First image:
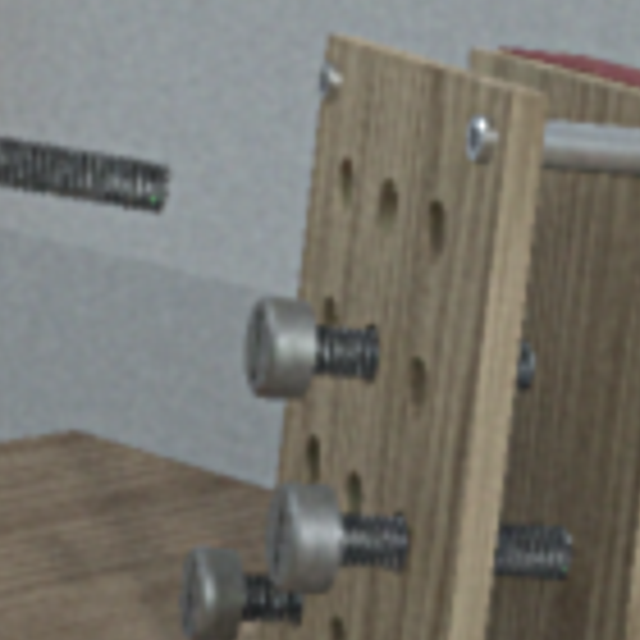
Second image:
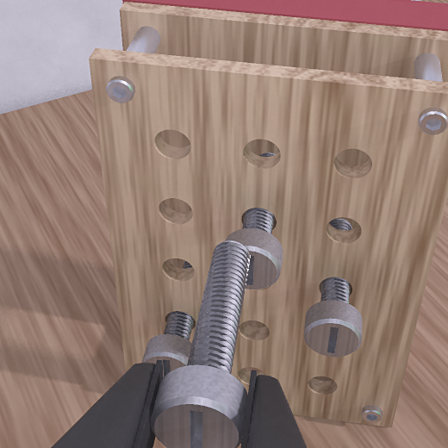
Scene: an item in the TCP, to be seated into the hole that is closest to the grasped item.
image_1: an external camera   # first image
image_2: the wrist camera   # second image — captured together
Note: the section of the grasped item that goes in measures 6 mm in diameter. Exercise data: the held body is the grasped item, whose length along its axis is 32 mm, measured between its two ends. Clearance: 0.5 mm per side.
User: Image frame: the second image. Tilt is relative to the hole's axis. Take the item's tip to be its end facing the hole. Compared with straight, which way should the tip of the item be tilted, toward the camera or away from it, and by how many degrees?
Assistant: Toward the camera, 5°
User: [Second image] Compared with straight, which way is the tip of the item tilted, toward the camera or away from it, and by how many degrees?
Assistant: Away from the camera, 5°
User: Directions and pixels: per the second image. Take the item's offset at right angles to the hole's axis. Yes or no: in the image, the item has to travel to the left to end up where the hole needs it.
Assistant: No
